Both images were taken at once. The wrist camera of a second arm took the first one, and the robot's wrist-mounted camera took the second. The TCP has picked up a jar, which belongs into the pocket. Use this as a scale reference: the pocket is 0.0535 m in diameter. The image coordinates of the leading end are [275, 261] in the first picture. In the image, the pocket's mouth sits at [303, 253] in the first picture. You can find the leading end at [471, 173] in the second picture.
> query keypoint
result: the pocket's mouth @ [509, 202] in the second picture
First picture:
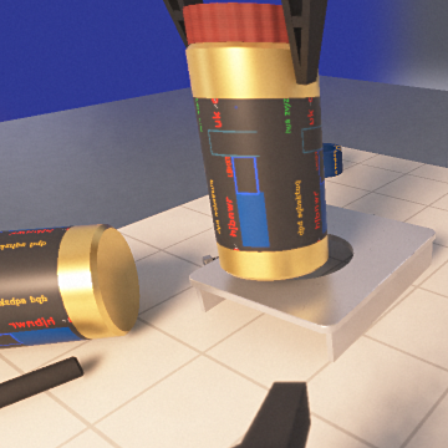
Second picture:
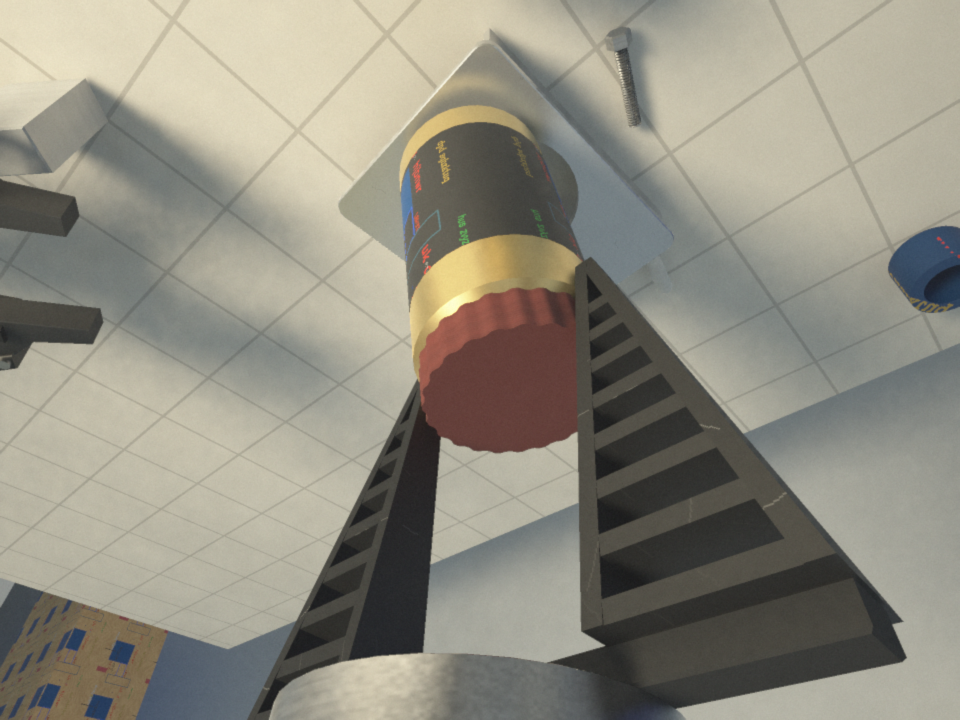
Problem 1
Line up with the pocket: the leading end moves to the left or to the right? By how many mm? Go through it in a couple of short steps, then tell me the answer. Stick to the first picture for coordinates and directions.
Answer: Leading end at [275, 261], pocket at [303, 253]
Gap along the axis ≈ 4.9 mm
Pushed straight in, it lands at [277, 270]
Its miss has a component of 28.2 px to the left
Scale that way ≈ 1.97 px/mm
Offset = 28.2 / 1.97 = 14.3 mm
Answer: 14.3 mm right
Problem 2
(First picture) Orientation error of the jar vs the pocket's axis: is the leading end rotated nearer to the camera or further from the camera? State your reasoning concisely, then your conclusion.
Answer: If it were straight, the jar would be seen about 62° from end-on
It's seen about 70° from end-on
Its rear end leans 70 - 62 = 8° further from the camera, so its leading end points nearer to the camera
Answer: Nearer
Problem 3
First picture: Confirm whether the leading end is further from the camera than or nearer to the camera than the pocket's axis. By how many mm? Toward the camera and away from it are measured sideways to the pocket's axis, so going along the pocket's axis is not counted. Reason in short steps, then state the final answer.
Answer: The first picture: leading end at [275, 261], pocket at [303, 253]
The second picture: leading end at [471, 173], pocket at [509, 202]
Let g be the gap along the axis, d the offset away from the first picture's camera, and s the offset to the right in the first picture
s ≈ -14.3 mm
In the first picture it looks -2.8 mm out along the axis: 0.89 g + 0.46 d + 0.01 s = -2.8
In the second picture it looks -13.6 mm across the axis (right is positive): 1.0 d - 0.1 s = -13.6
Solving: g = 4.8 mm, d = -15.0 mm
Answer: 15.0 mm nearer
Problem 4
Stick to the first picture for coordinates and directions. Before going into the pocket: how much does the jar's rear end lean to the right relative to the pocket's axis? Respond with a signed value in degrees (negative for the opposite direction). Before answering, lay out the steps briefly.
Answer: Leading end at [275, 261]
50 mm back along its center line: [264, 156]
If it were straight, that would be at [260, 160]
The difference has a component of 3.9 px to the right
At about 2.32 px/mm, that's 3.9 / 2.32 = 1.7 mm
Its rear end leans asin(1.7 / 50) = 2° that way, so its leading end points to the left
Answer: 2
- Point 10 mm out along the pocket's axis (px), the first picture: [301, 236]
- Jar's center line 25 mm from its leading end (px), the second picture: [479, 212]
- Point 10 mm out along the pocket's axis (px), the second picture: [509, 216]
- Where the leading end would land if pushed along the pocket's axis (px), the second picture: [471, 167]
